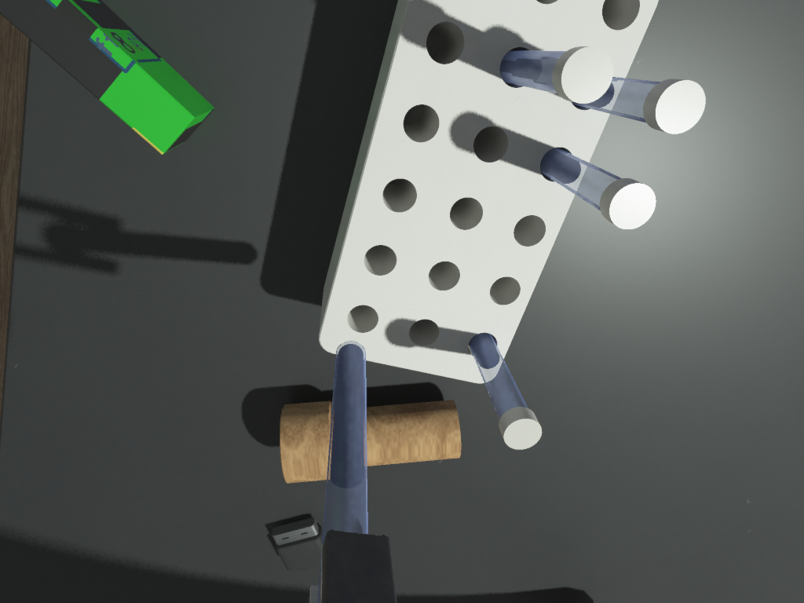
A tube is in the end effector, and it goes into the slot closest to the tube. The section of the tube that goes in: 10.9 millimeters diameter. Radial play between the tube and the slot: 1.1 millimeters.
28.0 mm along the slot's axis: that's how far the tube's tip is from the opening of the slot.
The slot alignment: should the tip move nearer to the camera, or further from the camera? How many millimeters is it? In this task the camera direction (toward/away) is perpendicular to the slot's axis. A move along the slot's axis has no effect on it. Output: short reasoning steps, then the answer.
Tip at [350, 351], slot at [362, 319]
Gap along the axis ≈ 28.0 mm
Pushed straight in, it lands at [350, 317]
Its miss has a component of 2.3 px nearer to the camera
Scale that way ≈ 2.13 px/mm
Offset = 2.3 / 2.13 = 1.1 mm
Answer: Further, 1.1 mm
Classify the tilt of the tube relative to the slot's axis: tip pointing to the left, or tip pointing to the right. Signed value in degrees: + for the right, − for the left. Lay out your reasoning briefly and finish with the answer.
Tip at [350, 351]
50 mm back along its center line: [347, 452]
If it were straight, that would be at [351, 442]
The difference has a component of 4.3 px to the left
At about 3.52 px/mm, that's 4.3 / 3.52 = 1.2 mm
Its rear end leans asin(1.2 / 50) = 1° that way, so its tip points to the right
Answer: 1
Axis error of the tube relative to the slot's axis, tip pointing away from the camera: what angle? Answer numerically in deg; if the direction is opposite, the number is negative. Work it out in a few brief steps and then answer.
If it were straight, the tube would be seen about 31° from end-on
It's seen about 35° from end-on
Its rear end leans 35 - 31 = 4° further from the camera, so its tip points nearer to the camera
Answer: -4
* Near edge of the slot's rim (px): [362, 305]
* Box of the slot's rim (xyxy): [347, 305, 378, 332]
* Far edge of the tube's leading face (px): [351, 362]
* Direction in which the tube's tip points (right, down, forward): [-0.06, -0.49, 0.87]
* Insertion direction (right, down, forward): [-0.08, -0.43, 0.90]
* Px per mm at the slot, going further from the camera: 2.1
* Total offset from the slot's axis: 5.2 mm
